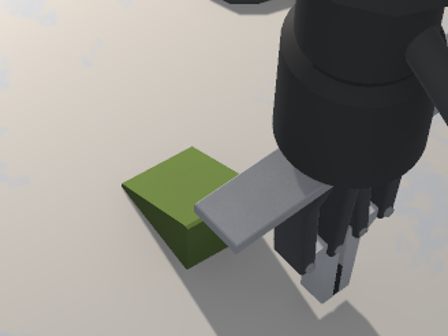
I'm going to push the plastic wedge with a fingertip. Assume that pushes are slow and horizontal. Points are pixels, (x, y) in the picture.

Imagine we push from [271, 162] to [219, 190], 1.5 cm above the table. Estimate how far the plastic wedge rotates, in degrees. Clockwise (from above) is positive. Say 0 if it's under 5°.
0

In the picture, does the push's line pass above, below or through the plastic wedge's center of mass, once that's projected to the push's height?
Through it

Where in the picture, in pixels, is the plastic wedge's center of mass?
[199, 205]
